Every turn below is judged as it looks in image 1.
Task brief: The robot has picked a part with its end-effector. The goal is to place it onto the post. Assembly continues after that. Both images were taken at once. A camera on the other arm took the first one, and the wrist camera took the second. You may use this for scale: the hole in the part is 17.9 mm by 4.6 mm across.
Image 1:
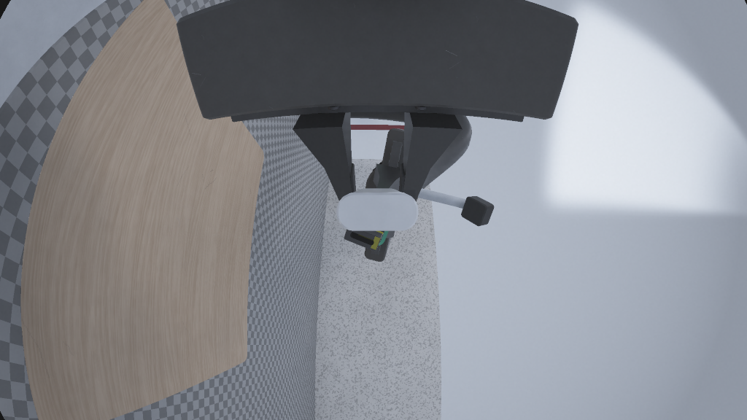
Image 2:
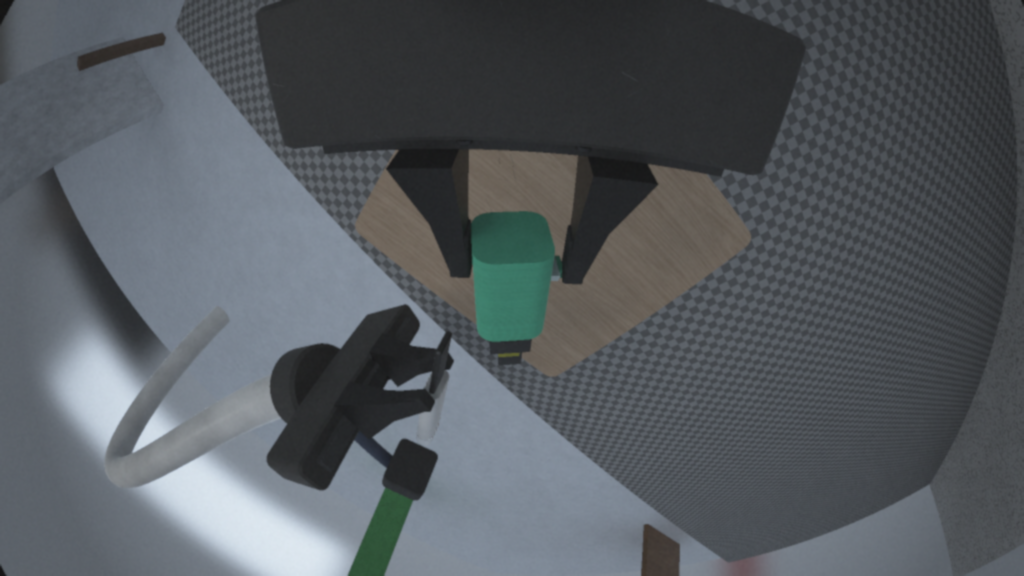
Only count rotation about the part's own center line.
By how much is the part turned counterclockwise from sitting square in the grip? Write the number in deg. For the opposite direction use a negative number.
-8
